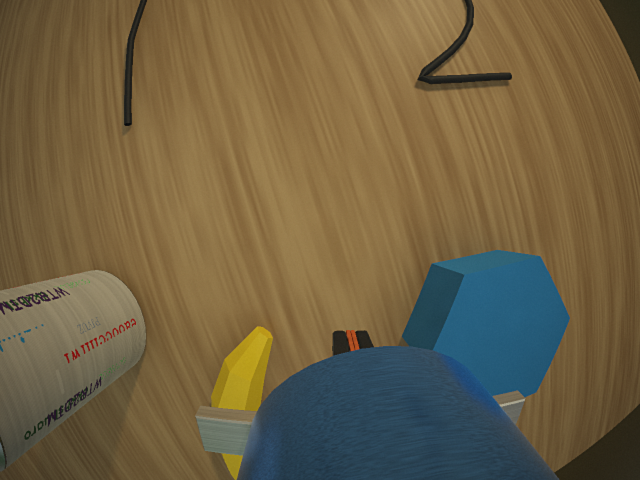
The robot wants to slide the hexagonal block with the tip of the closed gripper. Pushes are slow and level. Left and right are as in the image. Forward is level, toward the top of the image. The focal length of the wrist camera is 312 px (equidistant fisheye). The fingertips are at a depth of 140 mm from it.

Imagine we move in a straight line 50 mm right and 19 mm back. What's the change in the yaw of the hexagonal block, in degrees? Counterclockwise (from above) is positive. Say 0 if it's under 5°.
20

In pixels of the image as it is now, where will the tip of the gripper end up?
(445, 369)

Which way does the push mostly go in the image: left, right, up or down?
right

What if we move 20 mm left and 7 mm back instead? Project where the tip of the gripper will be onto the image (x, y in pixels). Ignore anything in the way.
(307, 355)

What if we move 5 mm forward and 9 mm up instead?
(352, 337)

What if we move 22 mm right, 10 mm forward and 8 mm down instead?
(393, 313)

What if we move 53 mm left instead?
(237, 339)

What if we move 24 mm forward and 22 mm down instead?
(346, 282)
